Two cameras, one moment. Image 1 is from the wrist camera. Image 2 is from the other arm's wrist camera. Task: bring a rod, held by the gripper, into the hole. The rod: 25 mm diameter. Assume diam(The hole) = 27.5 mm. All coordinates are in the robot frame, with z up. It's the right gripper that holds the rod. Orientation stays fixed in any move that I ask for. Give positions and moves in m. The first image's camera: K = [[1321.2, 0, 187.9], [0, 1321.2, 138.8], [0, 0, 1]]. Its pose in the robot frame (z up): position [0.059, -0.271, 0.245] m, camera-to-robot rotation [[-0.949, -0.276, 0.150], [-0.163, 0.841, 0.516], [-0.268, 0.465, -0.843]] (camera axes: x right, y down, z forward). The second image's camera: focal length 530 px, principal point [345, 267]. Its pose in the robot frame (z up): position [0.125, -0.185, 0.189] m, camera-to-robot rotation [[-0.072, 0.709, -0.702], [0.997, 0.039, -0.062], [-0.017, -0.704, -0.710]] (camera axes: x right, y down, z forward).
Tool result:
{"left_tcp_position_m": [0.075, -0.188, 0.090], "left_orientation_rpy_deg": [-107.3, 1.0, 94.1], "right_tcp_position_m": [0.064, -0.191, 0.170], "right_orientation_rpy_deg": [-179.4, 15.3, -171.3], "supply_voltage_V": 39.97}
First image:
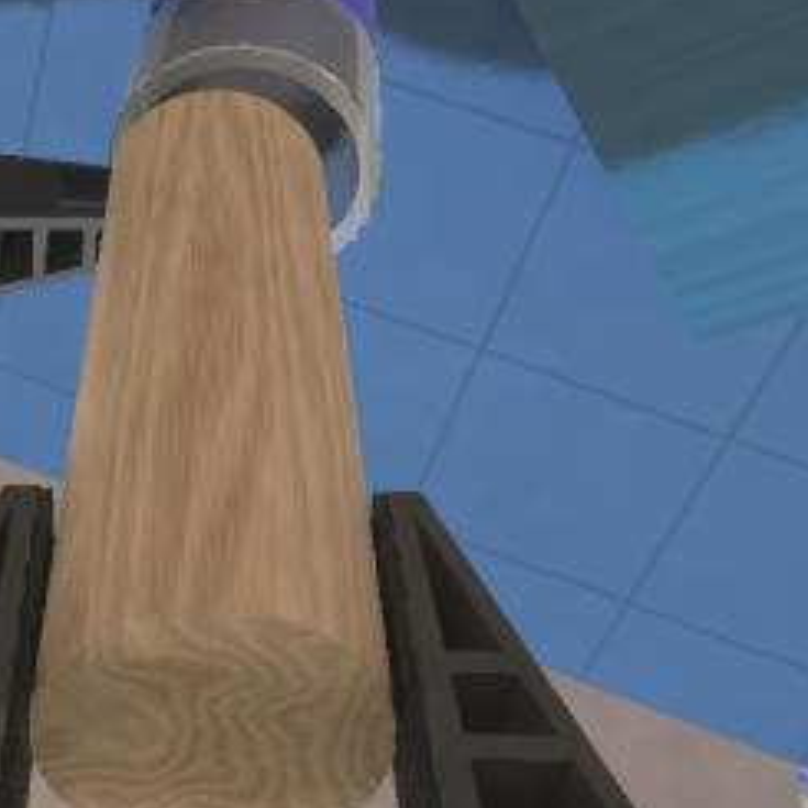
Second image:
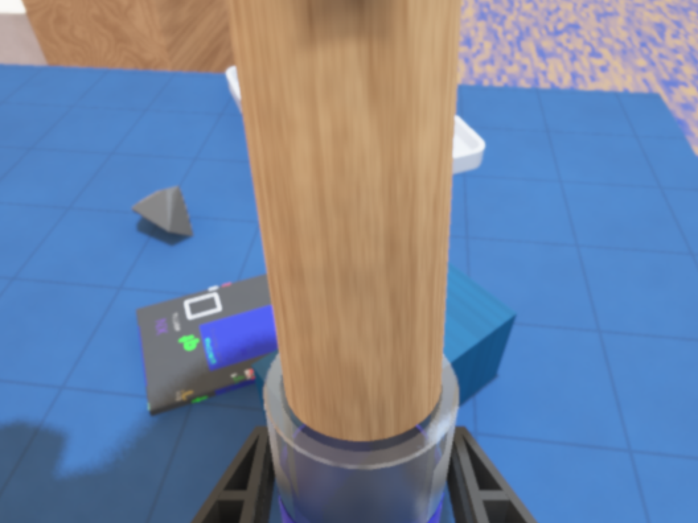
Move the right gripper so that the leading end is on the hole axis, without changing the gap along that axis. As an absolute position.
[0.061, -0.191, 0.170]
